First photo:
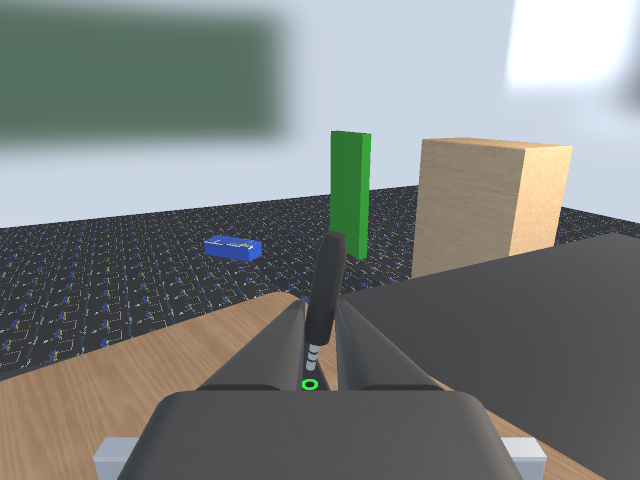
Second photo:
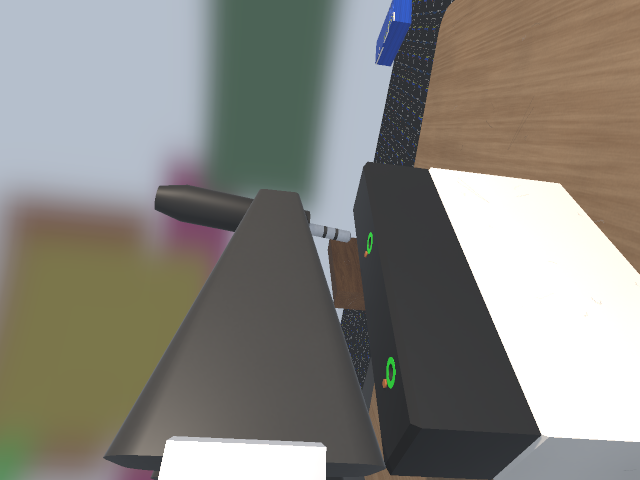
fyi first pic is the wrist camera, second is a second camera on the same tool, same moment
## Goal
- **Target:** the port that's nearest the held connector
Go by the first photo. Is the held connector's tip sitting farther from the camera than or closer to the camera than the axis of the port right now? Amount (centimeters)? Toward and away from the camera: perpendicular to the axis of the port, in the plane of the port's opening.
farther, 0.13 cm
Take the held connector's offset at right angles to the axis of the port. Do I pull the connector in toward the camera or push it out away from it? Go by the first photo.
Pull it in toward the camera, 1.3 mm.
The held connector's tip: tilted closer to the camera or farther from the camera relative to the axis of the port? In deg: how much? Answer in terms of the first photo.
farther, 1 degree
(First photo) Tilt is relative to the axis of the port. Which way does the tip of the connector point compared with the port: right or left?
Left
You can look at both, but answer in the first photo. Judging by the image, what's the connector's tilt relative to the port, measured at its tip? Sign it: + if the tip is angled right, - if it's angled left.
-10°
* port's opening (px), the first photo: x=309, y=384
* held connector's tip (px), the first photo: x=310, y=368
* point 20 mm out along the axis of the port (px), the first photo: x=309, y=339
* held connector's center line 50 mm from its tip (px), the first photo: x=333, y=249
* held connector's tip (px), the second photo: x=349, y=237
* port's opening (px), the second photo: x=369, y=243
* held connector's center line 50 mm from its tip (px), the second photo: x=179, y=202
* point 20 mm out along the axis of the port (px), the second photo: x=304, y=236
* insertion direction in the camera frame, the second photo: [0.99, 0.10, 0.10]
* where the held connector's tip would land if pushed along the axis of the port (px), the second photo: x=369, y=239
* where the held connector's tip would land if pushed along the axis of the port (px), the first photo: x=310, y=382
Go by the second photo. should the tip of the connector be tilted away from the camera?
no
